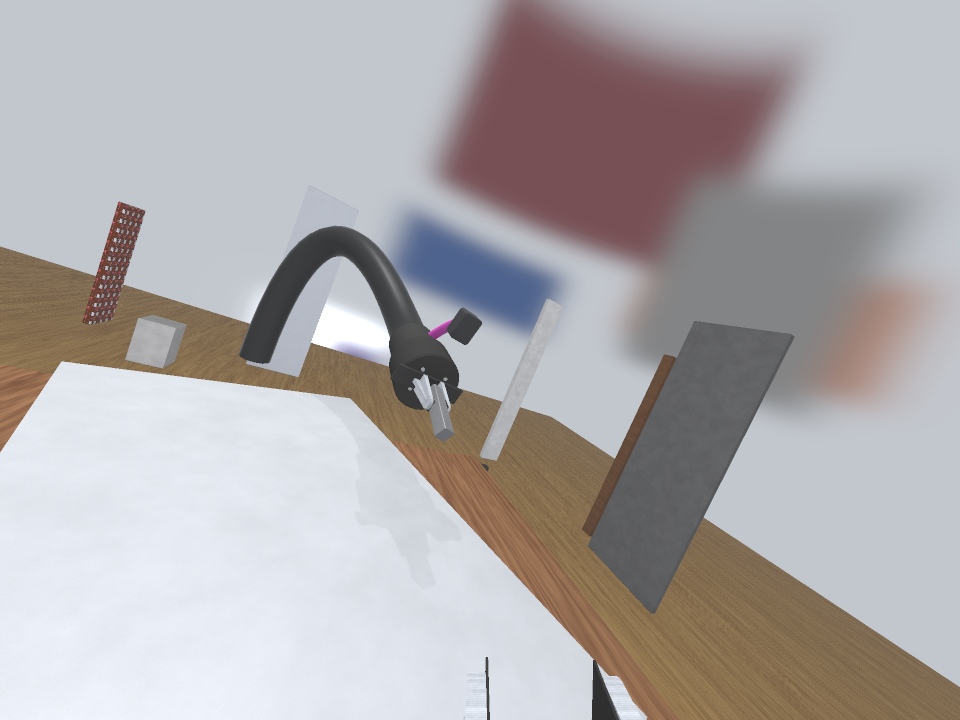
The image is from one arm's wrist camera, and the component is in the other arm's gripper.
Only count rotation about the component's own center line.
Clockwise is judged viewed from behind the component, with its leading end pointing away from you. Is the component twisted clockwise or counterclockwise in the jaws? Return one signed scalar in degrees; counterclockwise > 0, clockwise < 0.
16
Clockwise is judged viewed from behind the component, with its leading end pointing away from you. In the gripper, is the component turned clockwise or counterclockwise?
counterclockwise
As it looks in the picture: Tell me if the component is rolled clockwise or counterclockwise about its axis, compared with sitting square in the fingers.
clockwise
